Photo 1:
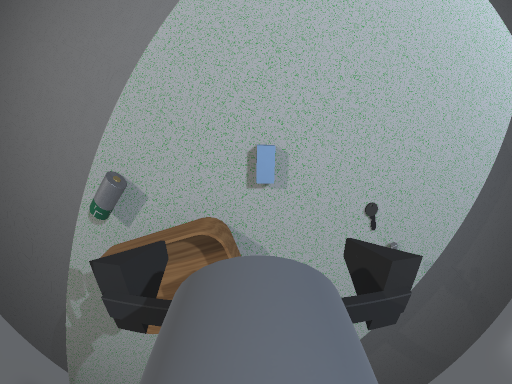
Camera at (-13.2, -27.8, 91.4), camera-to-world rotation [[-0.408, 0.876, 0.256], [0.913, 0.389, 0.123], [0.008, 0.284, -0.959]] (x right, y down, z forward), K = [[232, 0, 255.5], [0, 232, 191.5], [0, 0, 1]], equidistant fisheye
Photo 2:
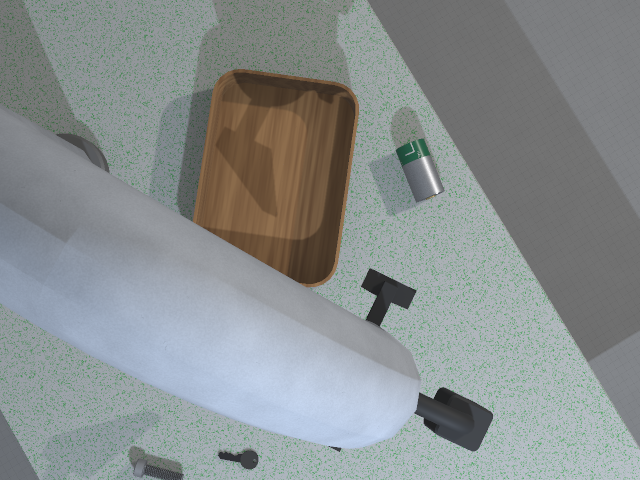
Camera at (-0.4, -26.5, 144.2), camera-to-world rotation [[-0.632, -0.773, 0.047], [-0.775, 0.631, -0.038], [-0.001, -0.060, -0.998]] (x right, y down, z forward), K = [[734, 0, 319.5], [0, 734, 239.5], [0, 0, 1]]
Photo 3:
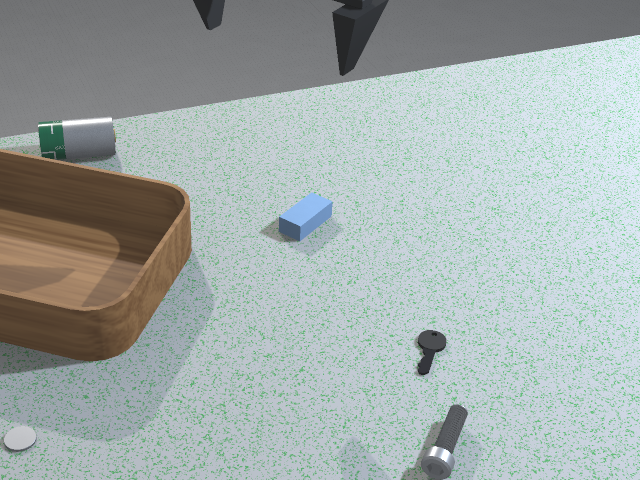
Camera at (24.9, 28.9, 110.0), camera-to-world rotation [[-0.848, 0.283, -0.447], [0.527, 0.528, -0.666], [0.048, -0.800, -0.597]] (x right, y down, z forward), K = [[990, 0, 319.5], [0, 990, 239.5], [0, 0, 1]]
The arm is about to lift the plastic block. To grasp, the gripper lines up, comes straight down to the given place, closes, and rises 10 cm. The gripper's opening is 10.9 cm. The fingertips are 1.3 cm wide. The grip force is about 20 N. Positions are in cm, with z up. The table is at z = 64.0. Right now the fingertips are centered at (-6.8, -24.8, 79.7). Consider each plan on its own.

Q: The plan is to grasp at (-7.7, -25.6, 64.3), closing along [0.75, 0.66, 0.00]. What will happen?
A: It slips out as the fingers close.

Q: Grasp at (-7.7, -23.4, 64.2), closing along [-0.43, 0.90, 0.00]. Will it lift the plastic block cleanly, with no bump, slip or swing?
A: Yes

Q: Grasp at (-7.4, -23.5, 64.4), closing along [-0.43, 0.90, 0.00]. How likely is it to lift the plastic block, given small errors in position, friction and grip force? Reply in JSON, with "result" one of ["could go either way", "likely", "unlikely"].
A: {"result": "likely"}

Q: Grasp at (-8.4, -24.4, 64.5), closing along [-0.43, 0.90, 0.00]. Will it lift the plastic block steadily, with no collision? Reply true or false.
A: true

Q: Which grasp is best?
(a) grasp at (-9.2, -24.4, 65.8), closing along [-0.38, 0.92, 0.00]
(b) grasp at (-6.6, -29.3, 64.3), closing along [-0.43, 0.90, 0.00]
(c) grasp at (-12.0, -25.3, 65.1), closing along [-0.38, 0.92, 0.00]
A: (c)

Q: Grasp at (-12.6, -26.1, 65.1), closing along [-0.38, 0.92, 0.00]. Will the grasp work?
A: No

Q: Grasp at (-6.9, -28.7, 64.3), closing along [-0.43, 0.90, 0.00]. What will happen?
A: A finger hits the plastic block on the way in.
